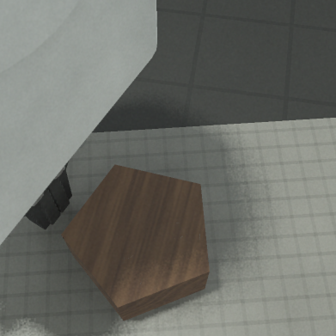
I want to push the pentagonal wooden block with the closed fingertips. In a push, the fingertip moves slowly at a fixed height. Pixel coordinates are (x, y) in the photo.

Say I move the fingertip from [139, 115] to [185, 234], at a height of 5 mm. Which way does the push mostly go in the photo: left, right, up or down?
down

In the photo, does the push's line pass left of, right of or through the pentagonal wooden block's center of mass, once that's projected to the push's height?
Right of it

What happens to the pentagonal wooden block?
It slides, and turns clockwise by about 25° (seen from above).
